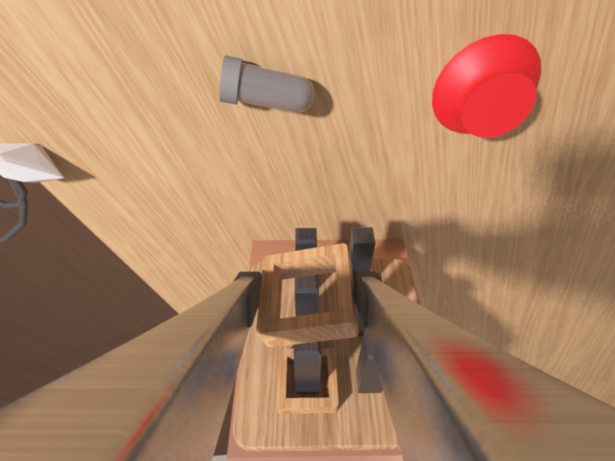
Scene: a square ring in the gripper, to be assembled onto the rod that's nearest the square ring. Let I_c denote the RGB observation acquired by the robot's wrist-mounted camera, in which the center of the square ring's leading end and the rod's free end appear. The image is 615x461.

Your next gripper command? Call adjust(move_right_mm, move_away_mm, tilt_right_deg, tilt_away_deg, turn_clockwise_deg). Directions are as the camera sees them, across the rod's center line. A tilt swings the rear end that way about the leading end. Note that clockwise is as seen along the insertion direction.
adjust(-1.3, 7.1, 14, 1, -1)
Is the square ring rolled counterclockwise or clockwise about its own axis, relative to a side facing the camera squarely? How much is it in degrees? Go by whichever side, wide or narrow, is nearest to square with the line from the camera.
Clockwise, 21°
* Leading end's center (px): (311, 301)
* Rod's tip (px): (307, 341)
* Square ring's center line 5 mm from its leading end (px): (307, 293)
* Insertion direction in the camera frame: [0.00, 0.68, 0.73]
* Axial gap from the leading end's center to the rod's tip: 43 mm
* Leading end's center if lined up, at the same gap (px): (307, 284)
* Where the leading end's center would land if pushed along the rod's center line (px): (310, 356)
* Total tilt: 14°
